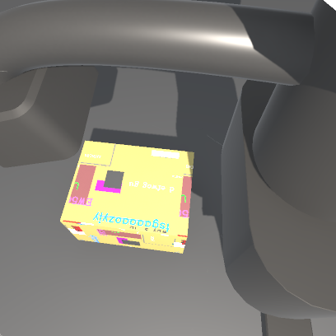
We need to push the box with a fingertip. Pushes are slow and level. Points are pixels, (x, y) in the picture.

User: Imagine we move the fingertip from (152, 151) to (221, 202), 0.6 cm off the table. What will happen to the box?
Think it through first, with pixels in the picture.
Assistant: In the picture, it goes mostly right.
The center of mass is at (134, 197). Projected to the push's height, it's at (136, 205).
The push's line passes above the center of mass.
Pushing right, above the center of mass, turns it clockwise.
Answer: It slides, and turns clockwise by about 20° (seen from above).
